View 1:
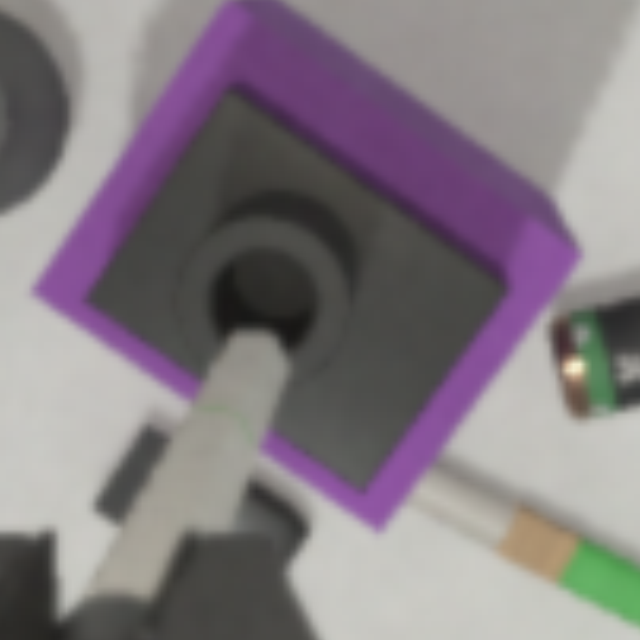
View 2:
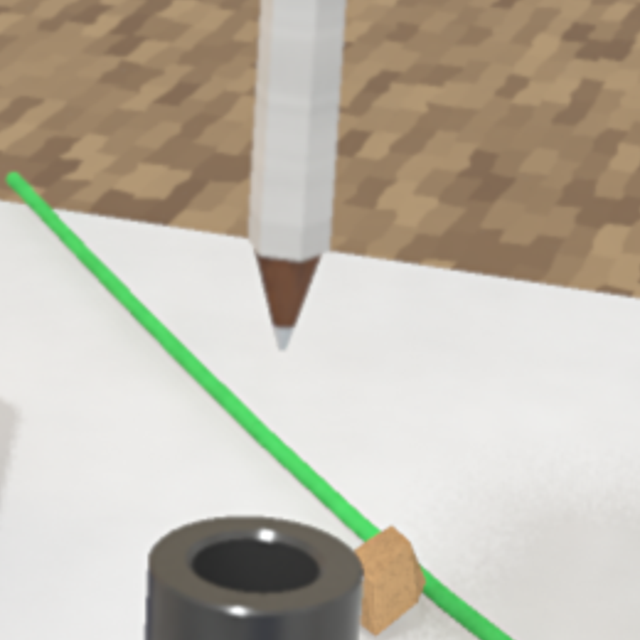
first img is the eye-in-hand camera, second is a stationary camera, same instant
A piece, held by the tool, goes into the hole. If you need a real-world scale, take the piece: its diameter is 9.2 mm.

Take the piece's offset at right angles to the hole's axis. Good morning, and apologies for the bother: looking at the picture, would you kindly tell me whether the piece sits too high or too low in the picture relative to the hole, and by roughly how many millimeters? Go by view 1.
Too low, by 2 mm
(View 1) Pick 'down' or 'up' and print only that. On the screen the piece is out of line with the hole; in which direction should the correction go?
up
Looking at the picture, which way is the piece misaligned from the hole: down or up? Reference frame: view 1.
Down
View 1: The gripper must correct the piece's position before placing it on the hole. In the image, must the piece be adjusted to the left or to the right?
To the left
